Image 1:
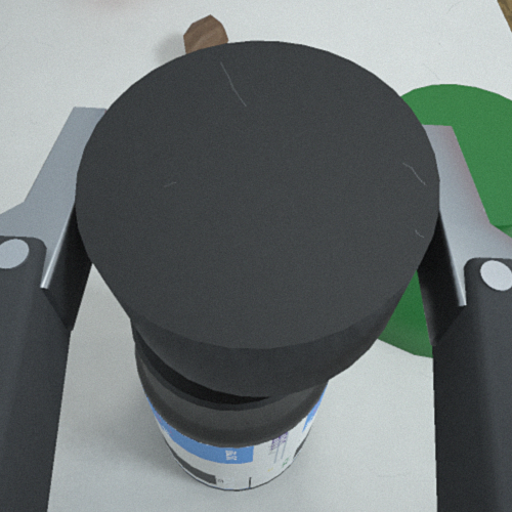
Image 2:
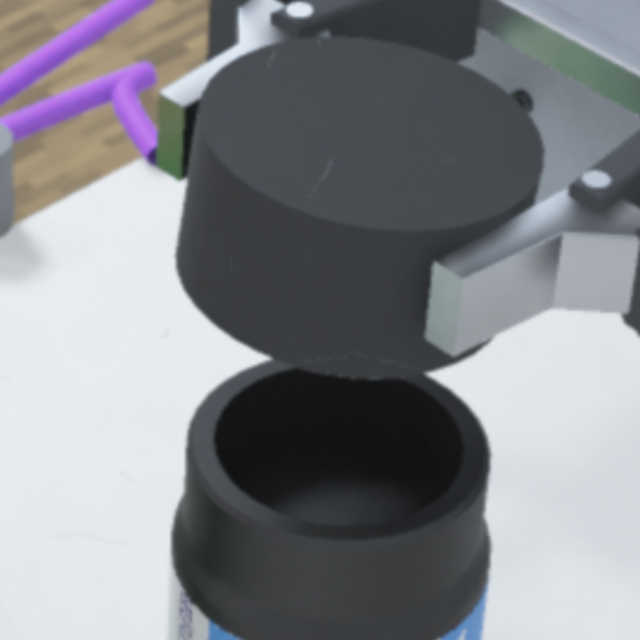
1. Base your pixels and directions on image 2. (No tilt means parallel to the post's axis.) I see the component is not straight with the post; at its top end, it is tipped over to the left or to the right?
It is tipped to the right.

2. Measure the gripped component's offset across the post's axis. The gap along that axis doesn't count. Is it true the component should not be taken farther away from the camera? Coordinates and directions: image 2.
Yes

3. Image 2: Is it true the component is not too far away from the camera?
No

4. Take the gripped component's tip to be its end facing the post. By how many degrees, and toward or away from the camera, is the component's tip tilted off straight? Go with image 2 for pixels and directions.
2 degrees, toward the camera.

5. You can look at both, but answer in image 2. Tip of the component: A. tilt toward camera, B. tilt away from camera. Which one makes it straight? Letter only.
B

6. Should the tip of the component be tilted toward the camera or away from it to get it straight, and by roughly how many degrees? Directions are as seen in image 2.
Away from the camera, 2°

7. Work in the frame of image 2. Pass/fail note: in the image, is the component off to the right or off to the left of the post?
Off to the left
